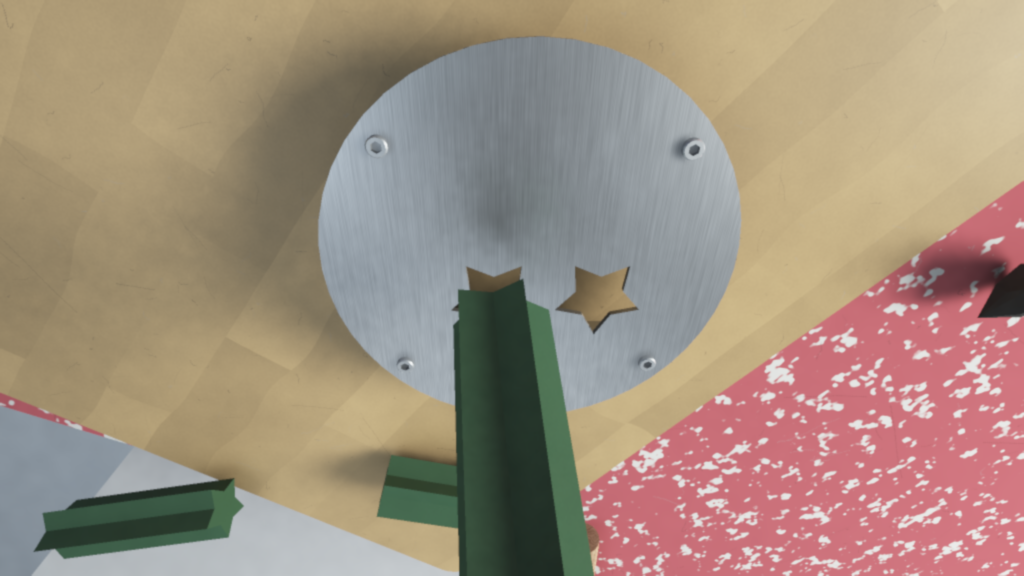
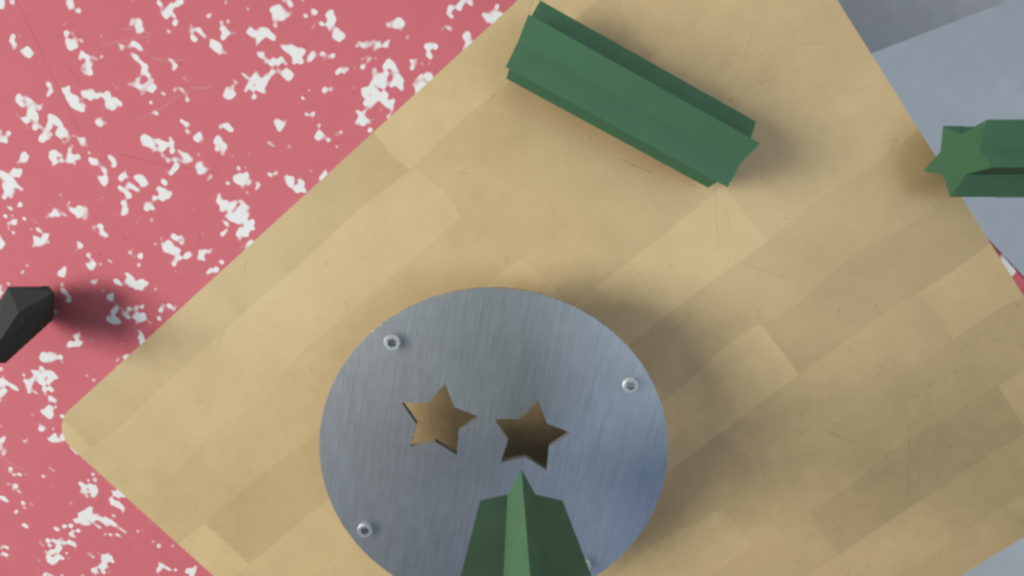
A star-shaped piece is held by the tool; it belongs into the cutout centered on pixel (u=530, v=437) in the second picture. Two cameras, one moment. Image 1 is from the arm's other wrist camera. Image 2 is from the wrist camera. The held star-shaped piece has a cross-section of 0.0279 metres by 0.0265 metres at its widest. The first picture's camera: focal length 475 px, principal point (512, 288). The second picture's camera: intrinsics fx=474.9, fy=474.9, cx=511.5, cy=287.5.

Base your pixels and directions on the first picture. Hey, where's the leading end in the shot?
(498, 308)
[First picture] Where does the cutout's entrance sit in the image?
(493, 298)
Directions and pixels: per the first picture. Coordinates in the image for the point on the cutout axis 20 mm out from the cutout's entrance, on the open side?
(493, 334)
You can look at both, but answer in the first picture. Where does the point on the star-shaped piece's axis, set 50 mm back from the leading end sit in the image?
(515, 499)
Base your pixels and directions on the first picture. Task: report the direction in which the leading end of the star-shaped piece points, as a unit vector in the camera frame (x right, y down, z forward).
[-0.09, -0.80, 0.60]
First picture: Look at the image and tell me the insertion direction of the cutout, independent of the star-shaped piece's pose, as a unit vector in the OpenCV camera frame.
[-0.03, -0.53, 0.85]
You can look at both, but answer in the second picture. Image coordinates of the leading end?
(521, 514)
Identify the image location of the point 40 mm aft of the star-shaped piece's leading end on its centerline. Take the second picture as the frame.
(524, 560)
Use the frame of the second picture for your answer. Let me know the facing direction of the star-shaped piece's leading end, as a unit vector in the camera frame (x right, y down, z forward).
[0.00, 0.18, 0.98]
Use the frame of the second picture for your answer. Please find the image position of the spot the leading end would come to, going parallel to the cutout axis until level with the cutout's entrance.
(520, 469)
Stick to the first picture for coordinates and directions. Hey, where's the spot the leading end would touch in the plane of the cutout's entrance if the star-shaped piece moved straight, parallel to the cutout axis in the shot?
(497, 262)
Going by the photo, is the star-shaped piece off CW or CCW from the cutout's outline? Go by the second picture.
It's off 11° CCW.
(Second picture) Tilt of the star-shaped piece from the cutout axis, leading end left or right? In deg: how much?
left, 1°
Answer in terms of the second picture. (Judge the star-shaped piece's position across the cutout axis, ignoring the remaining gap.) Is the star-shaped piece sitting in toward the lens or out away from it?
out
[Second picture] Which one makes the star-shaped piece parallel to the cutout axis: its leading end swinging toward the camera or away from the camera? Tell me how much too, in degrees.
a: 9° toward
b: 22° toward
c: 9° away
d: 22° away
b
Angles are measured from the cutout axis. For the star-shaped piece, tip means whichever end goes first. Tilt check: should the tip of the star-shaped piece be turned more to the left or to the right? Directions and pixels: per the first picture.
right
